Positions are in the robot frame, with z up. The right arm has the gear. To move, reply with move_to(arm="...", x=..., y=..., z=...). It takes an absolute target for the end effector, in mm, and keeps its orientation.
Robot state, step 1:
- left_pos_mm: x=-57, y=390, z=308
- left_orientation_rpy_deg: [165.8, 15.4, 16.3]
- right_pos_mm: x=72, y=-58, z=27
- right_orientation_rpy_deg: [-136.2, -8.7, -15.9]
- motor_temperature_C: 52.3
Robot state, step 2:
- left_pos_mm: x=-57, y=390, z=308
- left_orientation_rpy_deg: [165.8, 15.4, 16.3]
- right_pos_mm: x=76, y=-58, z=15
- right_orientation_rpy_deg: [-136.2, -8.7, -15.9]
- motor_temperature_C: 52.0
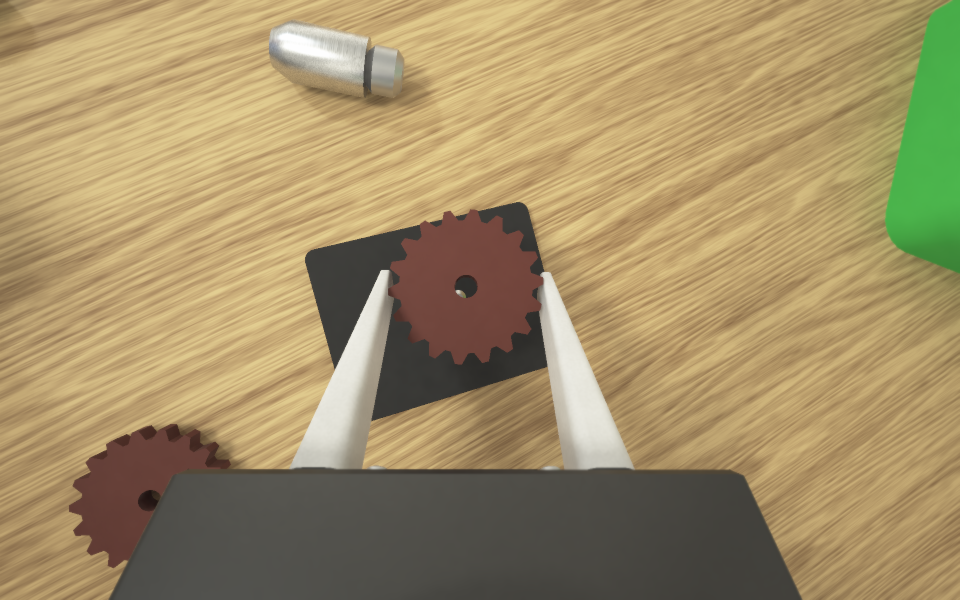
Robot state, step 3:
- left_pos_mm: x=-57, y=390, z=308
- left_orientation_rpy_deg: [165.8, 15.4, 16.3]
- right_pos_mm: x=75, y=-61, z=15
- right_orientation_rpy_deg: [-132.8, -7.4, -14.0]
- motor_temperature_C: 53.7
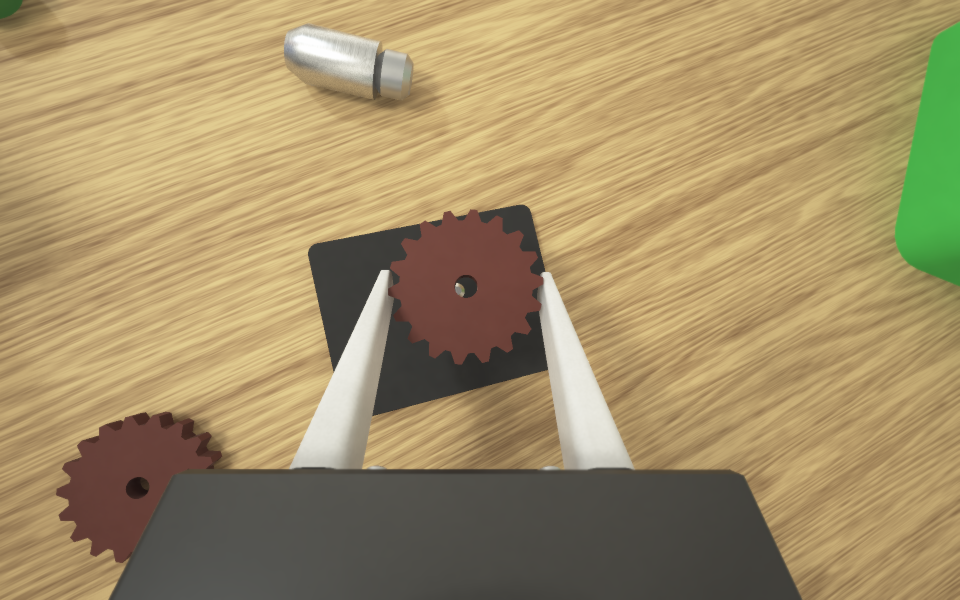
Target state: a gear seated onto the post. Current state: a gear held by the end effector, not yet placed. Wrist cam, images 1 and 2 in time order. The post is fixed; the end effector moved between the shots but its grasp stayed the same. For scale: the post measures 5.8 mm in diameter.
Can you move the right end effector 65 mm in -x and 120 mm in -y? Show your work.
Now at x=75, y=-61, z=15
Move by x=-65, y=-120, z=0
x: 75 - 65 = 10
y: -61 - 120 = -181
z: 15 + 0 = 15
Final answer: move_to(arm="right", x=10, y=-181, z=15)
